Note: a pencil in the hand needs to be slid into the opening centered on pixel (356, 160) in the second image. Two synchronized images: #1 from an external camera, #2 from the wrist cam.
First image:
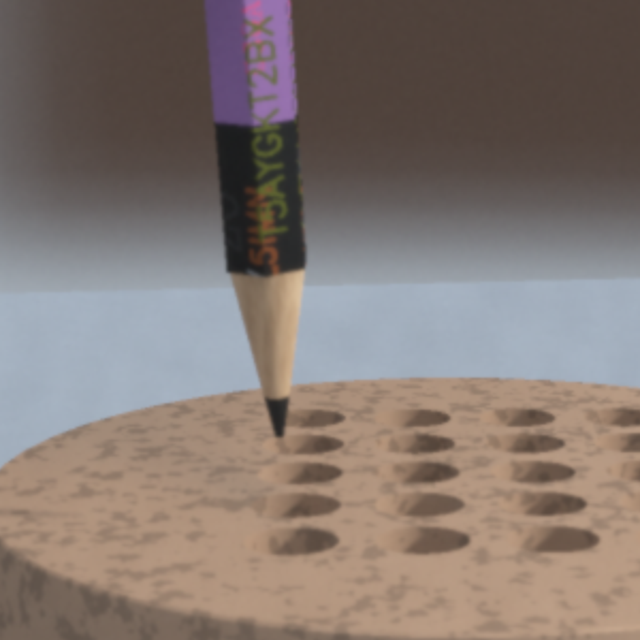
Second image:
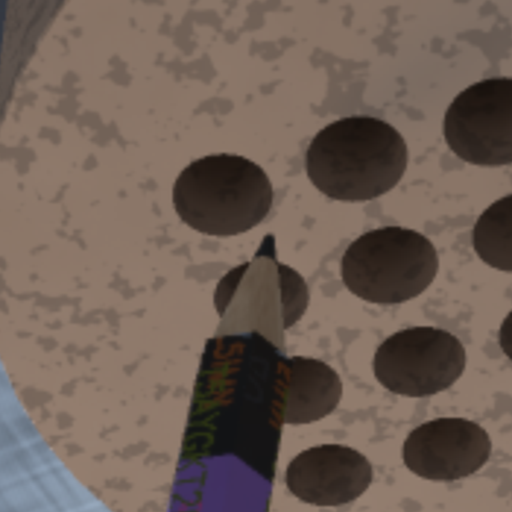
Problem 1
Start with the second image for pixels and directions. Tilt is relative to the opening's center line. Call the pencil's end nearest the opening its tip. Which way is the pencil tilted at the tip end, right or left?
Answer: Right

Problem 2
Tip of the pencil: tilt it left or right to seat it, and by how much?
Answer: Left by 8°

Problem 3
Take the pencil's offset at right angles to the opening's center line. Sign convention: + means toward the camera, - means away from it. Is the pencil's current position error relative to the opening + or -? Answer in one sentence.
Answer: The error is -.

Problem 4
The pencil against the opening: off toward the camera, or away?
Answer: away

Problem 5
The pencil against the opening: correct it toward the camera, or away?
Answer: toward the camera

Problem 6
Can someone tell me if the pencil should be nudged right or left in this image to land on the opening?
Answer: It should be nudged right.

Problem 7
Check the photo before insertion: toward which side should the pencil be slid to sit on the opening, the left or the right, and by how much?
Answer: The right, 9.5 mm
